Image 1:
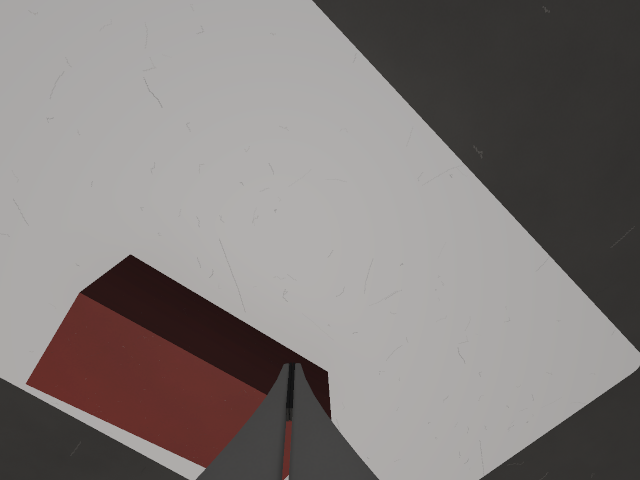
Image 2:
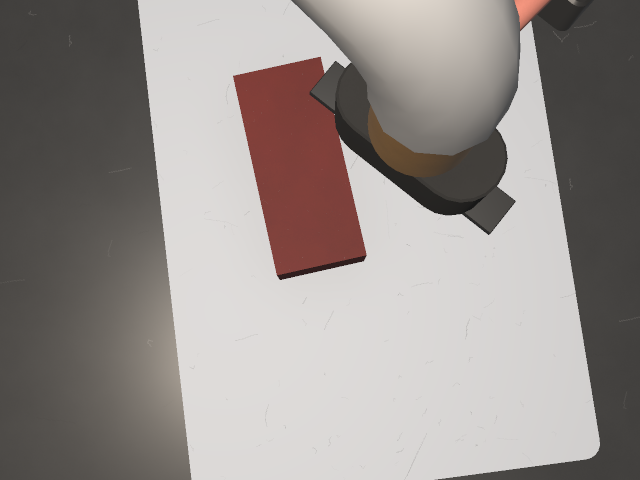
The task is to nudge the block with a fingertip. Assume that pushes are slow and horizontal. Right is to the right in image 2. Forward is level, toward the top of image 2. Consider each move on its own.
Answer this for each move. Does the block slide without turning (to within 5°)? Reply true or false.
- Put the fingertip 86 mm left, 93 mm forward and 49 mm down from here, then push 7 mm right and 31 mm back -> true
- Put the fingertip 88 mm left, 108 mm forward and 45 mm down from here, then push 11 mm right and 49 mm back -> true
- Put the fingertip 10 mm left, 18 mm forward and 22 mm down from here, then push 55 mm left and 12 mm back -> true
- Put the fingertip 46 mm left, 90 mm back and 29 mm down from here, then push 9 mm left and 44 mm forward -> true
